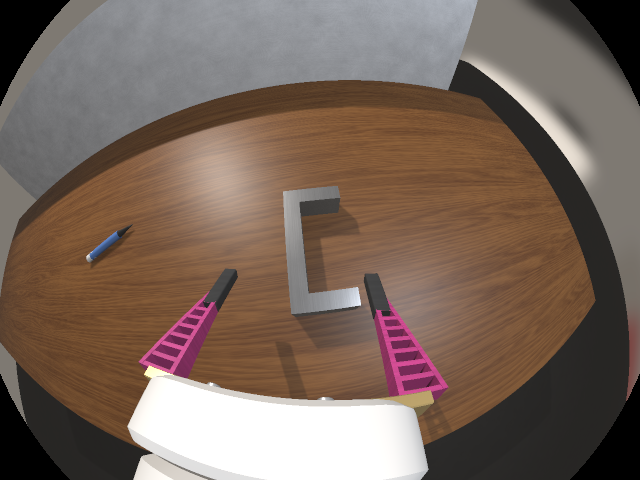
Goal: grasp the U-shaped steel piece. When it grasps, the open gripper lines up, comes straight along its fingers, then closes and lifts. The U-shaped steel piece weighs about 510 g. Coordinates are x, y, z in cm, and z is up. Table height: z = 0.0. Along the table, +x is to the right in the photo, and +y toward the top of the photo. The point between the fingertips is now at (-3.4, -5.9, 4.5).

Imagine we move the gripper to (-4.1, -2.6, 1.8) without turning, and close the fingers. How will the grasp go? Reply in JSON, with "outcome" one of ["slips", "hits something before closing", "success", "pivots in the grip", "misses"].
{"outcome": "success"}

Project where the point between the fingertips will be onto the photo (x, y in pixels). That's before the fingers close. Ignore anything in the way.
(294, 246)

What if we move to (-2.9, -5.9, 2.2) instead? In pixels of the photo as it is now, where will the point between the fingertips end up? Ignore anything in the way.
(308, 284)

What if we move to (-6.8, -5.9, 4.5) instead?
(250, 275)
